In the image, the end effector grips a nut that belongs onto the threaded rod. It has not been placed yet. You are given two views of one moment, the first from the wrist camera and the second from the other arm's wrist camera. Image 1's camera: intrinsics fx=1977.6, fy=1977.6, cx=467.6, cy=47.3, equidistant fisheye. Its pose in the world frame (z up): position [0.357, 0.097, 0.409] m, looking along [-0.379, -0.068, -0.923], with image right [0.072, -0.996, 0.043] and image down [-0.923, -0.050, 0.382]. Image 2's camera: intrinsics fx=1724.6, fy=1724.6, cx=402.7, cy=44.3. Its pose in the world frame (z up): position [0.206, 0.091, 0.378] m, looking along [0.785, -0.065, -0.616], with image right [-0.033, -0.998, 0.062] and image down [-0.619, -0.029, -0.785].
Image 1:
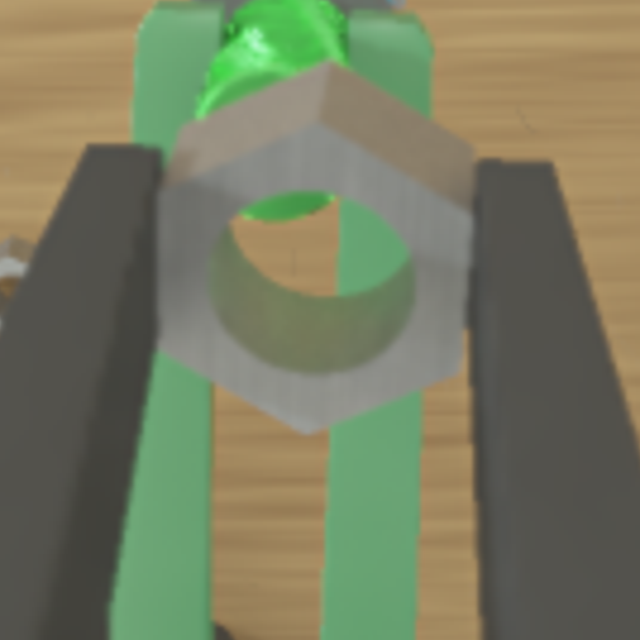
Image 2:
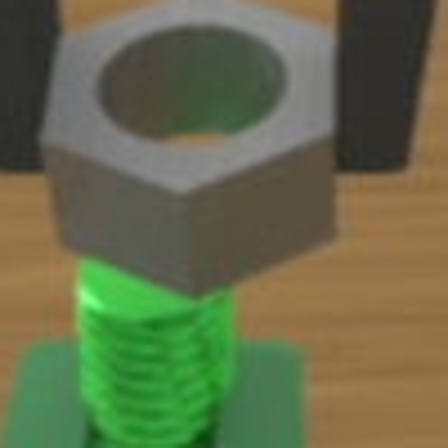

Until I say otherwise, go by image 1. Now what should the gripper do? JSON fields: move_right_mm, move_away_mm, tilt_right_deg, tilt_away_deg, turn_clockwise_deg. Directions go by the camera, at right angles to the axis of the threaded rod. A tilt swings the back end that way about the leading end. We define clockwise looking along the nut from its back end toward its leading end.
{"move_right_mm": -4.1, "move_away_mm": -1.2, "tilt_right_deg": 2, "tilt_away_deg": -7, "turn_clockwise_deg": 0}
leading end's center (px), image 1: [325, 211]
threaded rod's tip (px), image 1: [273, 146]
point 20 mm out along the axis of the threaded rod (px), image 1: [254, 252]
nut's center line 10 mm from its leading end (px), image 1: [311, 283]
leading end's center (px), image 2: [202, 191]
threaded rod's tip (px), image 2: [152, 268]
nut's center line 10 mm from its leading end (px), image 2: [192, 84]
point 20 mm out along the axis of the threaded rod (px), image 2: [143, 40]
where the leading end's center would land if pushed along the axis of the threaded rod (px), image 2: [204, 281]
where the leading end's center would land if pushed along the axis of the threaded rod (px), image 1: [328, 169]
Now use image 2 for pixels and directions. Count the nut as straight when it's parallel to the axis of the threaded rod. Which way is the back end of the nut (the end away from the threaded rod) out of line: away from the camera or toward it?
Toward it
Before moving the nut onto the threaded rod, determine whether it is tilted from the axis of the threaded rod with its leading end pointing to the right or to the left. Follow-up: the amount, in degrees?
right, 3°
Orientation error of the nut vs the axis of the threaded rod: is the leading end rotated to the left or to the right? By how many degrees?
right, 3°
